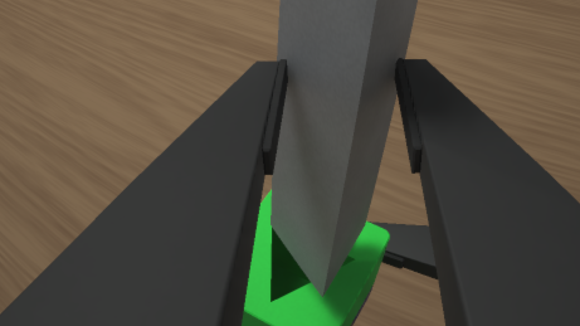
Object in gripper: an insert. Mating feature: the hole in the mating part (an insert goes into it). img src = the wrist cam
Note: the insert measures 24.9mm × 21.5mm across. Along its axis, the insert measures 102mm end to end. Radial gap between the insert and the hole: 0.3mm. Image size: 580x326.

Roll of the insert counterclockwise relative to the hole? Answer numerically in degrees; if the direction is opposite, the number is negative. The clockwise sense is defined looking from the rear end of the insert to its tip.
+31

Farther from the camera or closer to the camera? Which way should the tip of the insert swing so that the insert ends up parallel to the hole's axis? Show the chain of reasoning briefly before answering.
If it were straight, the insert would be seen about 29° from end-on
It's seen about 32° from end-on
Its rear end leans 32 - 29 = 3° farther from the camera, so its tip points closer to the camera
Answer: farther

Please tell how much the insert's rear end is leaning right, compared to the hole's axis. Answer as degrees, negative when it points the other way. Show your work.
Tip at (319, 248)
50 mm back along its center line: (340, 112)
If it were straight, that would be at (338, 120)
The difference has a component of 1.7 px right
At about 5.29 px/mm, that's 1.7 / 5.29 = 0.3 mm
Its rear end leans asin(0.3 / 50) = 0° that way
Answer: 0
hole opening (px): (299, 259)
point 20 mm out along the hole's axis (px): (303, 221)
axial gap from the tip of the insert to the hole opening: 7.1 mm
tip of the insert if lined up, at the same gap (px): (300, 246)
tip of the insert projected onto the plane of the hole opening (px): (317, 260)
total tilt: 3°
